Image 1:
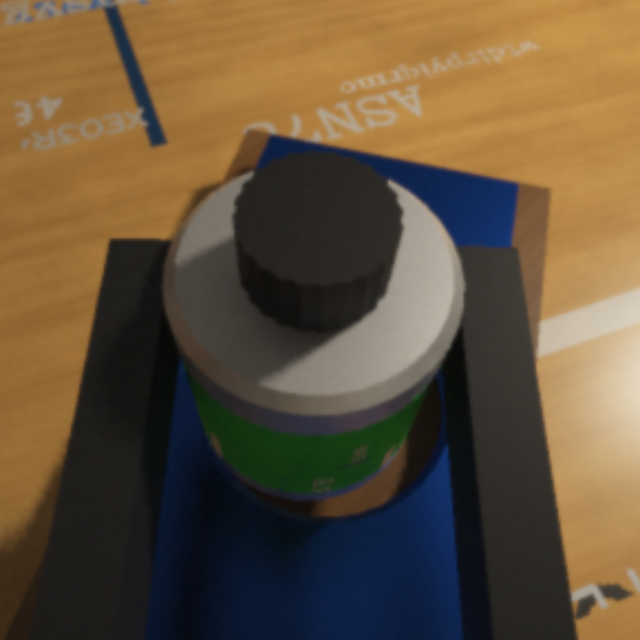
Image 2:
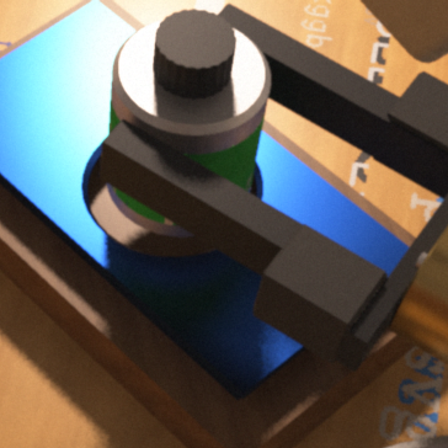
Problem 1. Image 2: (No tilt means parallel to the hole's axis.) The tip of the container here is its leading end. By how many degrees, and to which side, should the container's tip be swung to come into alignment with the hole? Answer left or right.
3 degrees, right

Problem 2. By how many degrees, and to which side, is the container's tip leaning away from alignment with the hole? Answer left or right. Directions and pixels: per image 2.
3 degrees, left

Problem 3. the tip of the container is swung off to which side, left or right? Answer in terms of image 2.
left

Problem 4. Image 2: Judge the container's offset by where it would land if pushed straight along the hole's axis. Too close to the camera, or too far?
Too close.

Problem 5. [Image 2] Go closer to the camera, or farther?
Farther.

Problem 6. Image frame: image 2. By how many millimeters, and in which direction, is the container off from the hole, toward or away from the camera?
6.1 mm toward the camera

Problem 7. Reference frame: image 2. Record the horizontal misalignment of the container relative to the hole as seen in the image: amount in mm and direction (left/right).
1.7 mm right

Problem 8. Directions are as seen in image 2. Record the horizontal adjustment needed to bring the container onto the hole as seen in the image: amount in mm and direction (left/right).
1.7 mm left
